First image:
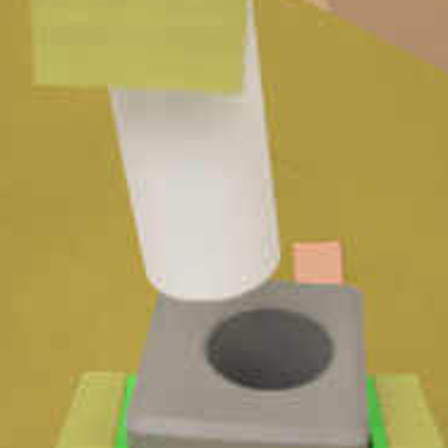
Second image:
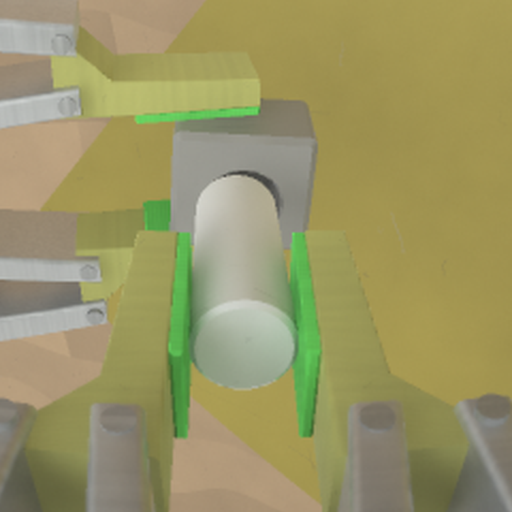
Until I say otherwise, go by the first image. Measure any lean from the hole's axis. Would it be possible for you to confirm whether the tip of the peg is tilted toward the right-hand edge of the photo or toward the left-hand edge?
It is tilted toward the right-hand edge.
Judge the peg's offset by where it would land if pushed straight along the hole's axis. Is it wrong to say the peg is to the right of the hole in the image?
Yes
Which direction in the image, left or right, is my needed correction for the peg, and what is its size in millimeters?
Right, 7.6 mm
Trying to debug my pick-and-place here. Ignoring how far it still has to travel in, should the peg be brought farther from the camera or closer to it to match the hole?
Farther
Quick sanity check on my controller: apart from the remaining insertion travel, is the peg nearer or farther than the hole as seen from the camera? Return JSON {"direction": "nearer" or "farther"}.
{"direction": "nearer"}
